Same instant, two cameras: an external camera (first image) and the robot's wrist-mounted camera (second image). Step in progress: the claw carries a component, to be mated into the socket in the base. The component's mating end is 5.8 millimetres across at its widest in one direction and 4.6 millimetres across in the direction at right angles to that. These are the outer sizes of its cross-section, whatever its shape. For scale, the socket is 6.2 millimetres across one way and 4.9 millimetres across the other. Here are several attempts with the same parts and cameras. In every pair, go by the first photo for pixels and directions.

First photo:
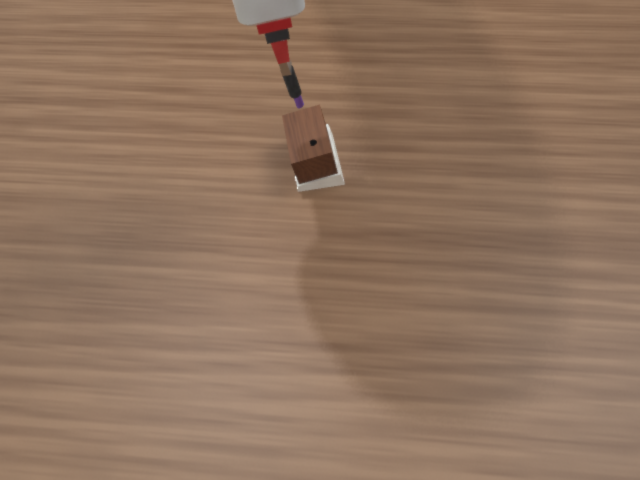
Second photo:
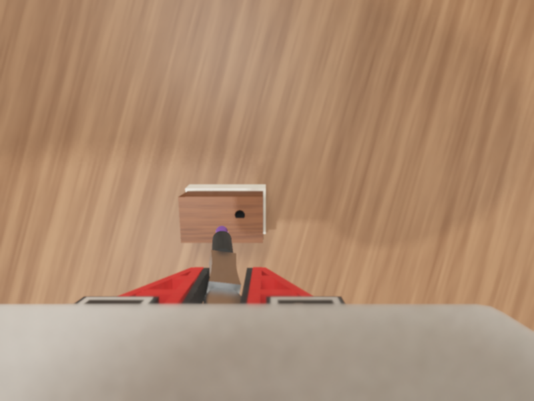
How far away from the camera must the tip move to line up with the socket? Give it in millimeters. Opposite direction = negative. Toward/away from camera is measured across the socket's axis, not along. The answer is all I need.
-6.4
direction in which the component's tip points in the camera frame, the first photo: [0.20, 0.45, 0.87]

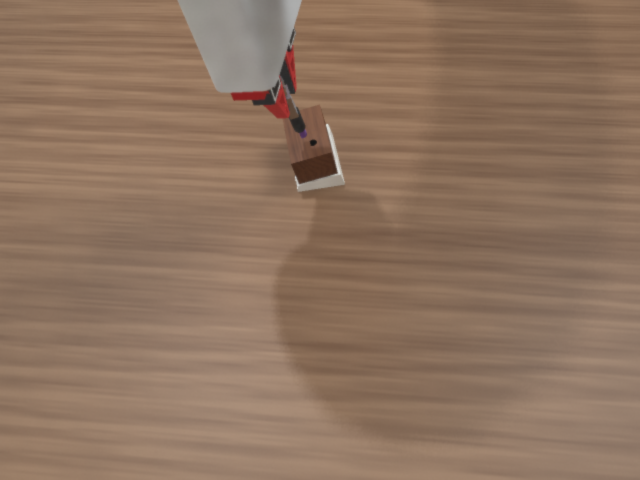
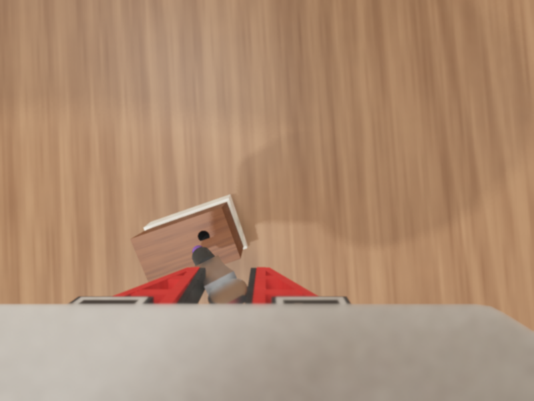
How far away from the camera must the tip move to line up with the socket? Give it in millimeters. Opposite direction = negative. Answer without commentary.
-3.5
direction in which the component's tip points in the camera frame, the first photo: [0.16, 0.26, 0.95]

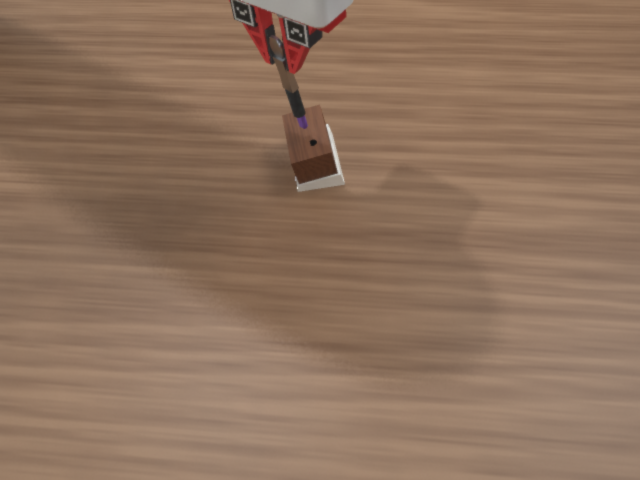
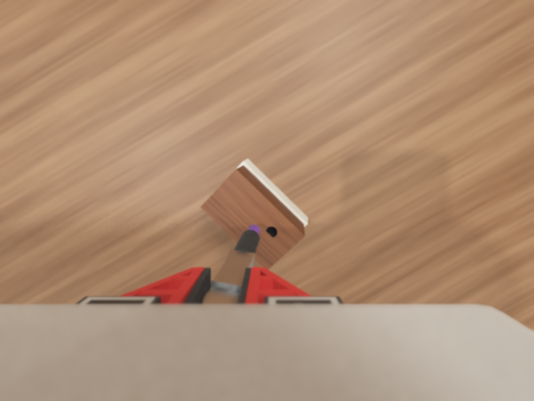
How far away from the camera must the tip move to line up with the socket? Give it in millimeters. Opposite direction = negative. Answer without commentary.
-8.5
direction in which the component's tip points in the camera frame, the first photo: [0.22, 0.58, 0.78]

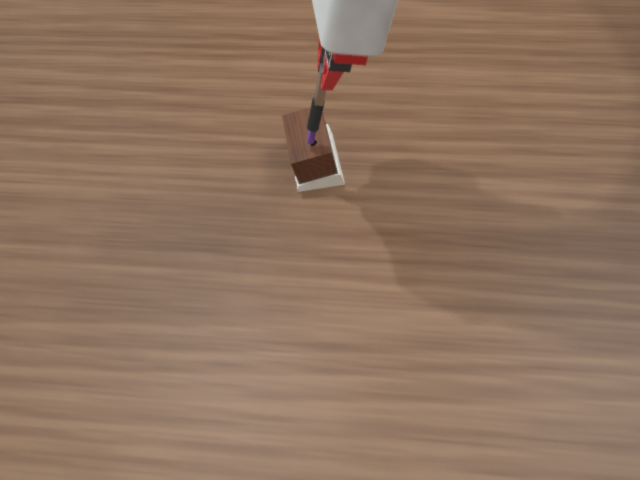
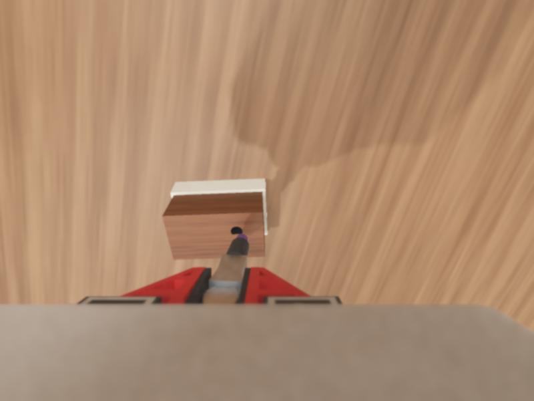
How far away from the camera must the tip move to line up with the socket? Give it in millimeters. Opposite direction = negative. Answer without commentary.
2.9
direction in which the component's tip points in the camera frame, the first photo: [-0.17, 0.63, 0.76]

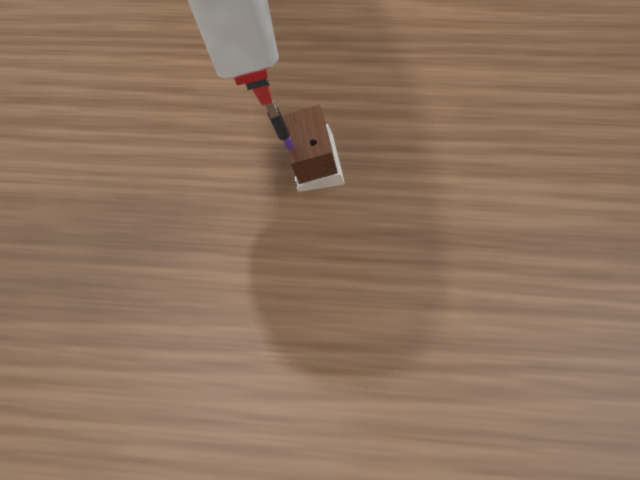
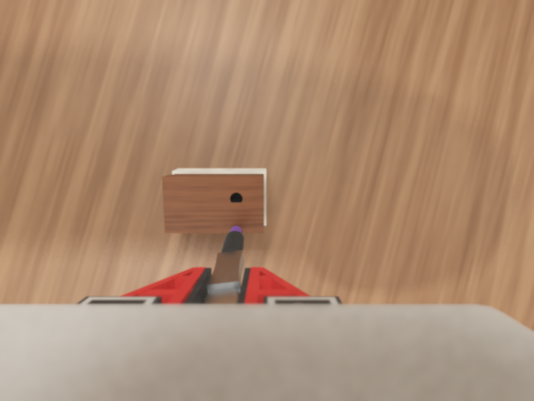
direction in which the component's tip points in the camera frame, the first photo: [0.27, 0.55, 0.79]

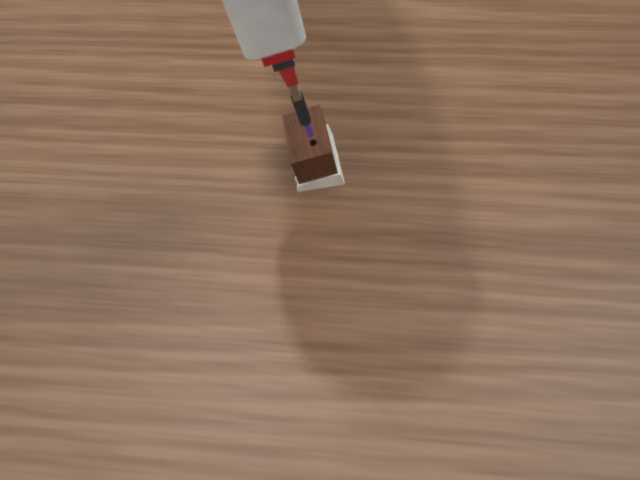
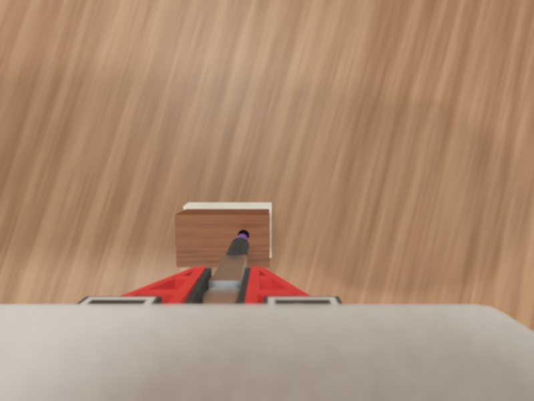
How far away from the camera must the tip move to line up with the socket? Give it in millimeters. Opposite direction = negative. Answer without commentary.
0.0
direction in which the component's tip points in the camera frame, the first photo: [0.23, 0.58, 0.78]
